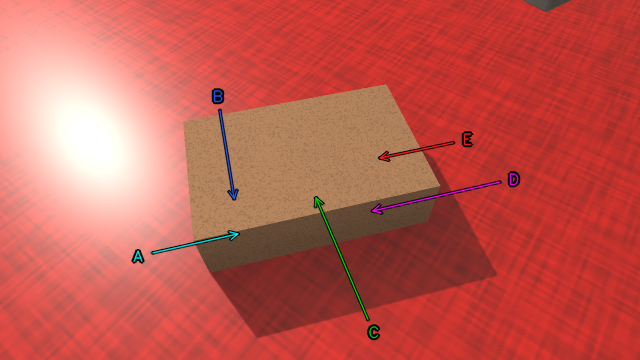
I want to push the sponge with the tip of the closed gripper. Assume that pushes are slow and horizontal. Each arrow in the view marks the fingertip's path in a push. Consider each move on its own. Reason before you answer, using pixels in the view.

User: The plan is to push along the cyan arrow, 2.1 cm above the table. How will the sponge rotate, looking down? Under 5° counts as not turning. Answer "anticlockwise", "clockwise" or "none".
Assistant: Center of mass: [304, 171]
Path: [152, 252] to [237, 233]
Looking along the push, its line passes 2.9 cm right of the center of mass.
Pushing on the right turns it counterclockwise.
Answer: anticlockwise

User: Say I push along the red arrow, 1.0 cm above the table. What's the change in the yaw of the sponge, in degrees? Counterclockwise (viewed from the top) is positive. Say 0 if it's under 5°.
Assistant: Center of mass: [304, 171]
Path: [453, 142] to [380, 157]
Looking along the push, its line passes 0.1 cm right of the center of mass.
That leaves almost no lever to turn it.
Answer: 0
